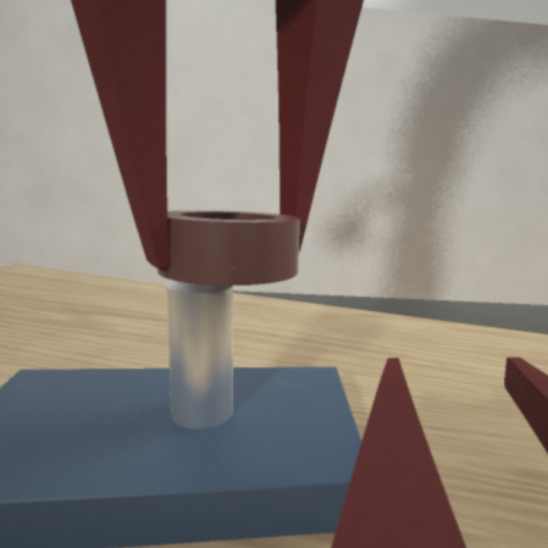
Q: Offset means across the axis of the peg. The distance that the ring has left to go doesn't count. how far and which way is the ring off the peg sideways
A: 10.7 mm right
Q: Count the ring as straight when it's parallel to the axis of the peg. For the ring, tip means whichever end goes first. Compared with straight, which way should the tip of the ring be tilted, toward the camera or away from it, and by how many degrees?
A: Away from the camera, 3°
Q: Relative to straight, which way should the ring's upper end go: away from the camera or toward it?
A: Its upper end should go toward the camera.
